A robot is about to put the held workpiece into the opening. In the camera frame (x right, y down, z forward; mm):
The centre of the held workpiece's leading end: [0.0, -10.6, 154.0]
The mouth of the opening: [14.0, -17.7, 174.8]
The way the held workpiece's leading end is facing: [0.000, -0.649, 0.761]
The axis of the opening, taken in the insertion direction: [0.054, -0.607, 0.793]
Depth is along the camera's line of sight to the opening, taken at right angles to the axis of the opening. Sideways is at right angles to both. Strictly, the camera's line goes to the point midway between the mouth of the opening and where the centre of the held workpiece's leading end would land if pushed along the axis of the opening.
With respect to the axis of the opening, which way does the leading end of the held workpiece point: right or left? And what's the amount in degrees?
3° left
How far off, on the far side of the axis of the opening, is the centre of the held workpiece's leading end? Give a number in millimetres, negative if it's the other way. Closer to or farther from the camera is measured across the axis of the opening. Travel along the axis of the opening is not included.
-6.8
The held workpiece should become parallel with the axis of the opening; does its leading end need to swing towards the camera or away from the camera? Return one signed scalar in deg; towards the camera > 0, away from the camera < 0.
-3
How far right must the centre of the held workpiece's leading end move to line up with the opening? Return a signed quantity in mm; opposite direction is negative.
+12.9
